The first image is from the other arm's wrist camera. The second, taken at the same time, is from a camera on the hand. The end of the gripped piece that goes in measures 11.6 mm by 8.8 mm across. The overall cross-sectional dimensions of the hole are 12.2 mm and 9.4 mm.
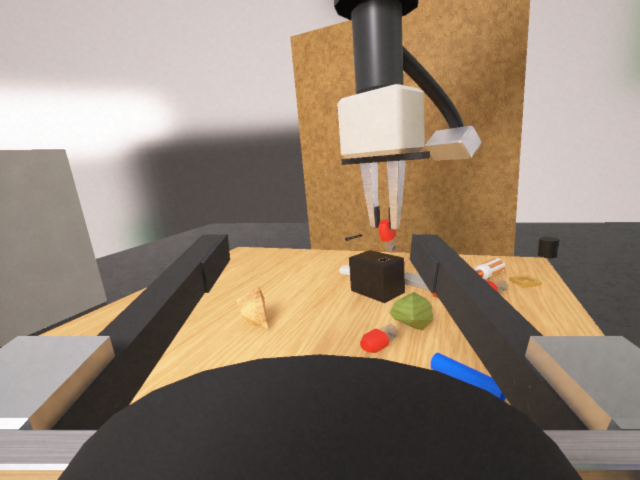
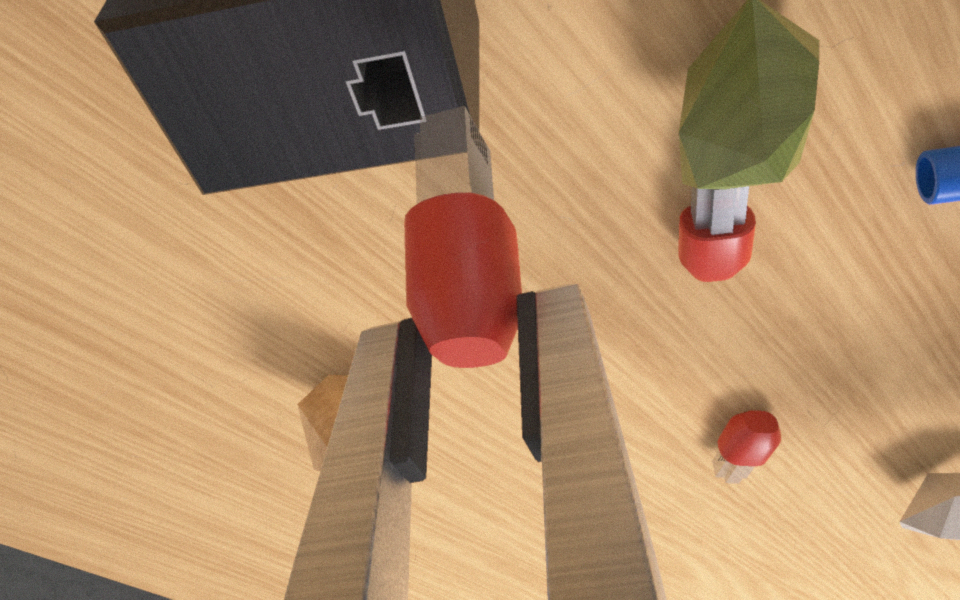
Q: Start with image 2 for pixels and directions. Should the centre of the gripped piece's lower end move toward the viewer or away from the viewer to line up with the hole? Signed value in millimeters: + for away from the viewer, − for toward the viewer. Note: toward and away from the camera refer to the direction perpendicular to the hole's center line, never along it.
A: 3
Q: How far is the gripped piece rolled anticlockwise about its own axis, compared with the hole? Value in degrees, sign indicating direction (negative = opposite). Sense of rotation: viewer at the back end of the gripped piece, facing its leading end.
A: 7
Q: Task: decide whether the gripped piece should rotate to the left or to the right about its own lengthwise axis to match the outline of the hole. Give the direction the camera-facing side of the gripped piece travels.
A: right
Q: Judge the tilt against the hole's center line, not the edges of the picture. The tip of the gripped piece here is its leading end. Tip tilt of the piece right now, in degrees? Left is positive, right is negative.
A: +5°
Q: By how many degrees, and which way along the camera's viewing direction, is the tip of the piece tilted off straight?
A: 16° toward the camera
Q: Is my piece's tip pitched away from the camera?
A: No.
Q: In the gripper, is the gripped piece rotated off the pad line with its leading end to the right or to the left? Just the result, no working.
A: right
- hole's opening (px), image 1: [384, 259]
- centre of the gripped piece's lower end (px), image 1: [391, 249]
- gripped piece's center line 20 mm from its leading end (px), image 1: [387, 233]
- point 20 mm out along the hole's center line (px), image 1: [383, 242]
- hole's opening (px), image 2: [390, 92]
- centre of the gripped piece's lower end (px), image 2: [456, 133]
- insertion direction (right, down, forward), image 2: [0.00, -0.76, 0.65]
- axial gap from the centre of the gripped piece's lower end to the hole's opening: 13 mm
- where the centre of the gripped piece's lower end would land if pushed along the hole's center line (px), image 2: [457, 80]
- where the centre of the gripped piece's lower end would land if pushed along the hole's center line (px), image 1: [392, 261]
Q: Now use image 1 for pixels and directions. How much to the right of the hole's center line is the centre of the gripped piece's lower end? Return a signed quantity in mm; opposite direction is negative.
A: 8
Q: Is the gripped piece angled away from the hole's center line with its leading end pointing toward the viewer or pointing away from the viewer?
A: away
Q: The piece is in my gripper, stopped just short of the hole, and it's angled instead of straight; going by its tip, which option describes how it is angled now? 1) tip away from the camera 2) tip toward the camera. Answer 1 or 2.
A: 1
